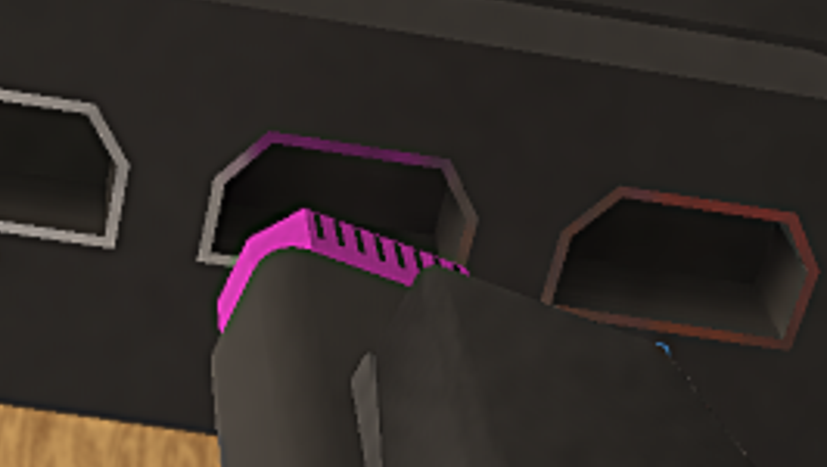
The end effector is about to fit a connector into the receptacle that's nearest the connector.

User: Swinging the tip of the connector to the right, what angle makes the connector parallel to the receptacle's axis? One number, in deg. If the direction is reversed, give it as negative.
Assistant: +1
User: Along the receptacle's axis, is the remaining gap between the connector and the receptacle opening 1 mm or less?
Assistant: no
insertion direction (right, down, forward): [0.01, -0.50, 0.86]
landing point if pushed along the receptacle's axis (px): x=344, y=214
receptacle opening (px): x=343, y=213
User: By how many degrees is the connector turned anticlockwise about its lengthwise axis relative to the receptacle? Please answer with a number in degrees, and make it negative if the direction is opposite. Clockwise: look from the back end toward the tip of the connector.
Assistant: -13
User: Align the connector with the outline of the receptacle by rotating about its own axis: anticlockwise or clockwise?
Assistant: anticlockwise
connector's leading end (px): x=357, y=289
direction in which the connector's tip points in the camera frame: [-0.01, -0.51, 0.86]
